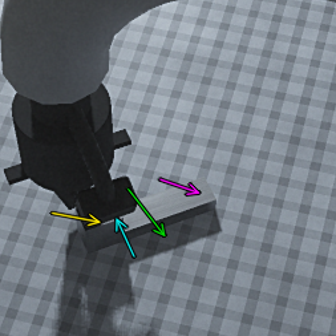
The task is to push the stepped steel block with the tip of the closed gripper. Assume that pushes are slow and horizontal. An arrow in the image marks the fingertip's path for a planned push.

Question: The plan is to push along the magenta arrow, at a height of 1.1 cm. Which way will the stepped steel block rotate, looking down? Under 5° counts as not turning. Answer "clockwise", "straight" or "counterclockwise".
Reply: clockwise
